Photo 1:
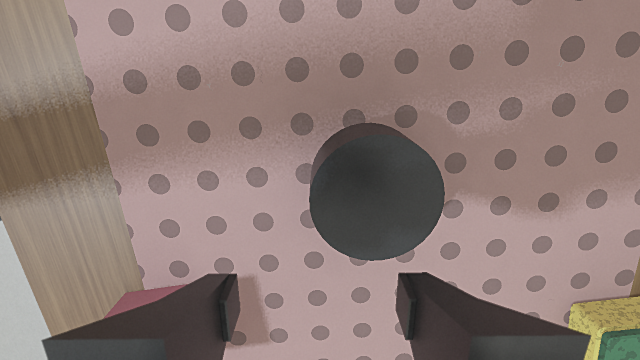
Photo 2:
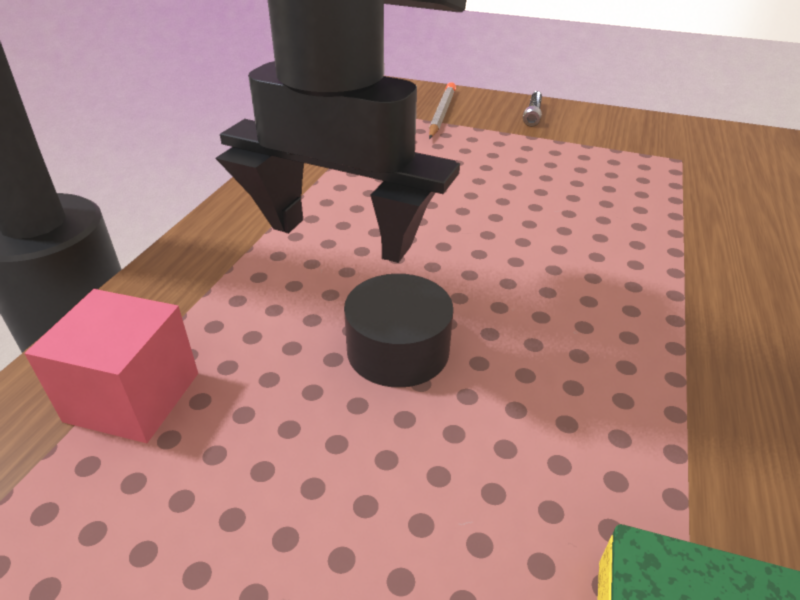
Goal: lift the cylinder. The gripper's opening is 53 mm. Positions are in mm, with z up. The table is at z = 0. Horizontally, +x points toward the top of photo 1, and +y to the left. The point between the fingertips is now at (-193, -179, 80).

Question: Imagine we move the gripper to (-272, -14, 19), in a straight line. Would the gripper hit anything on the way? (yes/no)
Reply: yes
